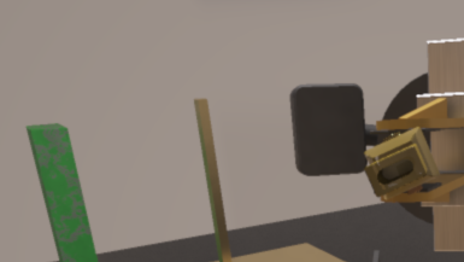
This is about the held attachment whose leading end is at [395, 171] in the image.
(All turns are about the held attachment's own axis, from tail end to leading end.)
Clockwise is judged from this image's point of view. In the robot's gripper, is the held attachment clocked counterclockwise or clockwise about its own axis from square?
Counterclockwise
